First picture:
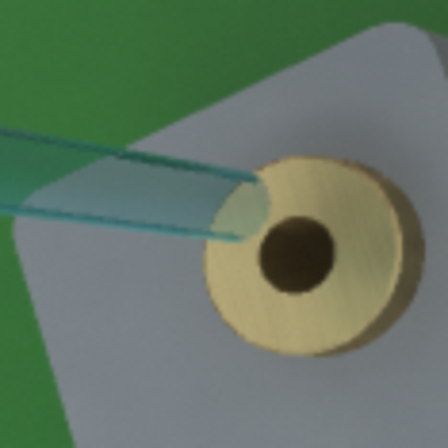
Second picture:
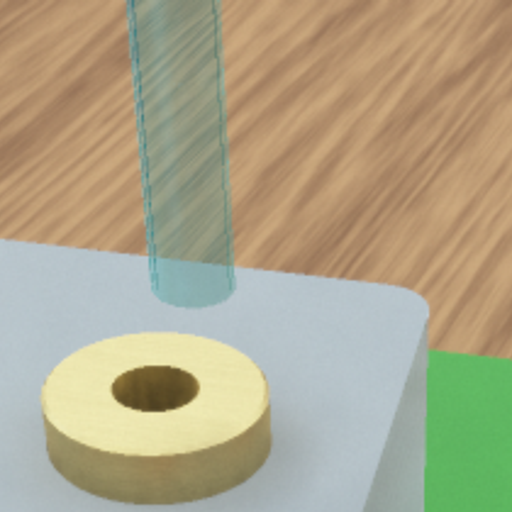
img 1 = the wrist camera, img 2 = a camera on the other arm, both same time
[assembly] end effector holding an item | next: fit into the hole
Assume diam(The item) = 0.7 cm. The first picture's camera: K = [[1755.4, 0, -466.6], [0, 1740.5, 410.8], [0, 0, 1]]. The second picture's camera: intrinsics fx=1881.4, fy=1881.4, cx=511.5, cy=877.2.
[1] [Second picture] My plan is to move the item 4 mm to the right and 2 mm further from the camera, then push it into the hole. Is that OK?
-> Not yet. That move goes the wrong way. Shift the item 4 mm to the left and 2 mm further from the camera. Then slide it straight in.
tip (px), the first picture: [235, 206]
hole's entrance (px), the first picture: [296, 255]
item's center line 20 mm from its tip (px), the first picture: [122, 189]
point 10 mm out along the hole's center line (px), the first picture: [246, 249]
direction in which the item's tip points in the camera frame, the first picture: [0.75, 0.00, 0.66]
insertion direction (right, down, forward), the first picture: [0.75, 0.00, 0.66]
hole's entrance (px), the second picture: [155, 388]
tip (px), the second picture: [193, 287]
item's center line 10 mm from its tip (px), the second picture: [185, 171]
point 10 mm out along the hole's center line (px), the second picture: [145, 283]
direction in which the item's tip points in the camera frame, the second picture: [-0.06, 0.70, 0.72]
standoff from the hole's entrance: 10 mm
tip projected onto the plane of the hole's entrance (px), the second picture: [201, 396]
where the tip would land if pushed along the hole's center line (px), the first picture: [287, 214]

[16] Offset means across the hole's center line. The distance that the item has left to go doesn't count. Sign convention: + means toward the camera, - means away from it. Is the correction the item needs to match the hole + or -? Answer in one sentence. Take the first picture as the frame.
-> The correction is +.

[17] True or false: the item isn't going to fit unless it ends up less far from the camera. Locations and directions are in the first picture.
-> True
